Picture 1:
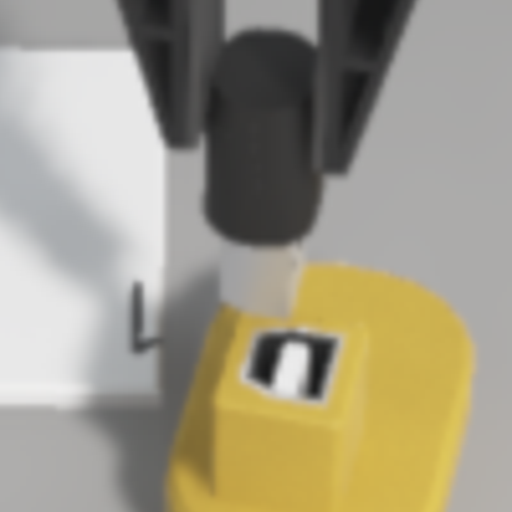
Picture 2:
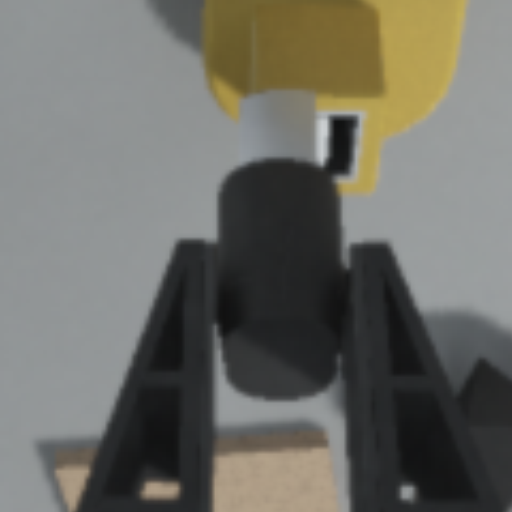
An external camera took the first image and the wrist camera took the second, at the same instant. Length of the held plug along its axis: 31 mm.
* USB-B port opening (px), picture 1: (291, 363)
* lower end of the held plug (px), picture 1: (261, 287)
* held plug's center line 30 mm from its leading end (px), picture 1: (267, 74)
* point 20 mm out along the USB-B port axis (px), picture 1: (296, 222)
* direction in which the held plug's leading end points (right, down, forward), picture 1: [0.01, 0.78, 0.63]
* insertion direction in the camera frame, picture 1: [0.01, 0.78, 0.62]
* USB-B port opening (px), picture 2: (316, 146)
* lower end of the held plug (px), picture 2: (276, 119)
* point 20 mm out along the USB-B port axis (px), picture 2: (323, 288)
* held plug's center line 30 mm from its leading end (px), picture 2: (281, 352)
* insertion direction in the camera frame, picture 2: [0.01, -0.74, 0.67]
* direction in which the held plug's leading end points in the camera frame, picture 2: [0.01, -0.74, 0.67]
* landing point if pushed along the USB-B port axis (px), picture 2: (276, 97)
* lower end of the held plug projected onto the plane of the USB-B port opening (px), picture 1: (260, 309)
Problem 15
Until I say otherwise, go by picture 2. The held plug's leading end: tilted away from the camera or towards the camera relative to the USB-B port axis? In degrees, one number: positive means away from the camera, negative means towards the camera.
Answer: -0.4
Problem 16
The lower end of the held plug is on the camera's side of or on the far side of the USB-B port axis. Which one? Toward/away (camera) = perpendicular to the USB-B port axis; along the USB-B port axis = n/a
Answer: camera's side
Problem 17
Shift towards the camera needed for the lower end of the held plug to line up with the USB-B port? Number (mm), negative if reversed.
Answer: -6.7
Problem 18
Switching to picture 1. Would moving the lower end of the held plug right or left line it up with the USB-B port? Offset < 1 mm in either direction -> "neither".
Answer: right
